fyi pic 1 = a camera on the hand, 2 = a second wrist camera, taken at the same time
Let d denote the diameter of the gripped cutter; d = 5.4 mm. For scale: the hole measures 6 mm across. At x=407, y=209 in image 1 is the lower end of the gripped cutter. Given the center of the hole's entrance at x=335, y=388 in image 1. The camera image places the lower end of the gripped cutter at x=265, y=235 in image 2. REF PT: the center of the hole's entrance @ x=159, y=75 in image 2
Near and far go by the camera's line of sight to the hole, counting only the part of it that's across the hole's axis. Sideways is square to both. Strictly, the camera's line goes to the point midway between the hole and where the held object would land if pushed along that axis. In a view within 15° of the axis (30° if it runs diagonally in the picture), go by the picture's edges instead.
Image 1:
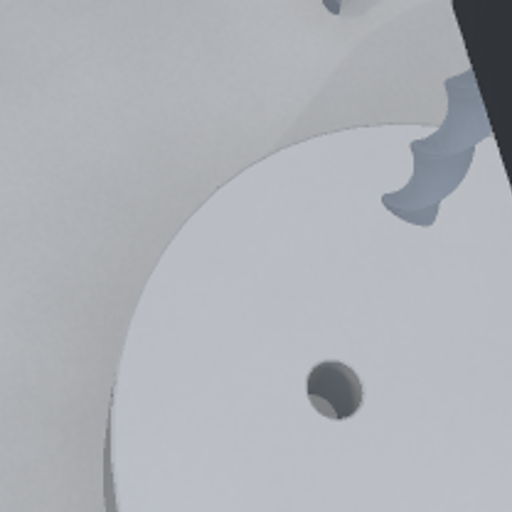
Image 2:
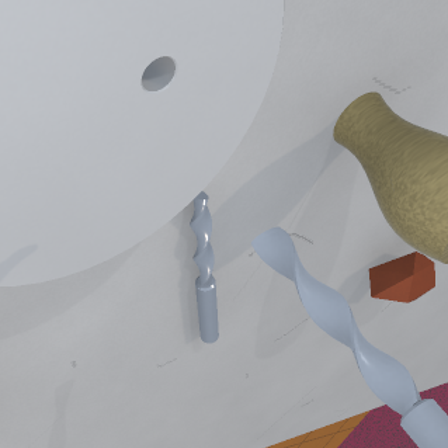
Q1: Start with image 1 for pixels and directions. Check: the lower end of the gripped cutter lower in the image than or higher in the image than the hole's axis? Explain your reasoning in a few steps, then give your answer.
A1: Leading end at x=407, y=209, hole at x=335, y=388
Gap along the axis ≈ 27.6 mm
Pushed straight in, it lands at x=356, y=294
Its miss has a component of 95.2 px toward the top of the picture
Scale that way ≈ 9.45 px/mm
Offset = 95.2 / 9.45 = 10.1 mm
=> Higher
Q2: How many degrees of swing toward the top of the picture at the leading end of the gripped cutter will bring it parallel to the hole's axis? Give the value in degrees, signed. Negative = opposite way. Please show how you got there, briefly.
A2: Leading end at x=407, y=209
20 mm back along its center line: x=456, y=128
If it were straight, that would be at x=456, y=128
The difference has a component of 0.0 px toward the top of the picture
At about 11.24 px/mm, that's 0.0 / 11.24 = 0.0 mm
Its rear end leans asin(0.0 / 20) = 0° that way
=> 0
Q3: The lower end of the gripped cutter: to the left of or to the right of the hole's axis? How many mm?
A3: Right, 3.6 mm
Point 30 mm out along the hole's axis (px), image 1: x=390, y=308
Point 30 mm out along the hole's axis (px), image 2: x=271, y=202
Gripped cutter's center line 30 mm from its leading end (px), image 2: x=393, y=385
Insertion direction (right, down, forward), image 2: [-0.52, -0.73, 0.44]
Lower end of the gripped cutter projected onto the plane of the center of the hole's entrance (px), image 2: x=170, y=124
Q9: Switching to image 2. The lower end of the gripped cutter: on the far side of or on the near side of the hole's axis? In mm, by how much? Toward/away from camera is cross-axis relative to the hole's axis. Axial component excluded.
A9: Far side, 10.0 mm
